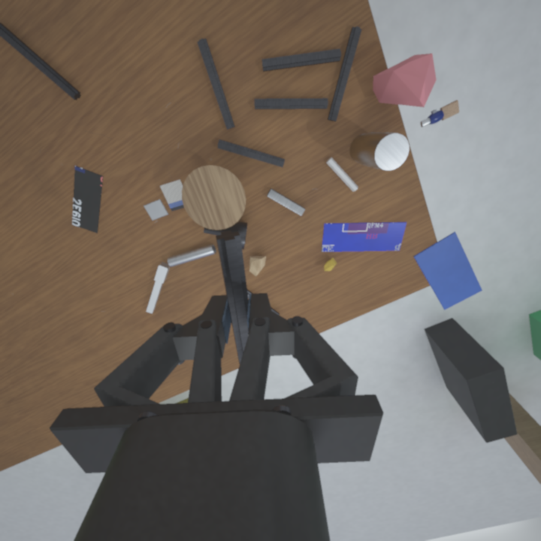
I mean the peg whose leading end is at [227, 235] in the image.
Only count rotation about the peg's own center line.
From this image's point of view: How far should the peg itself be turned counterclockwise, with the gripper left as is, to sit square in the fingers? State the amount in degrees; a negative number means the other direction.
-19
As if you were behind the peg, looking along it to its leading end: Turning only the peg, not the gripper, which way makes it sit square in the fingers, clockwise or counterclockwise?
counterclockwise
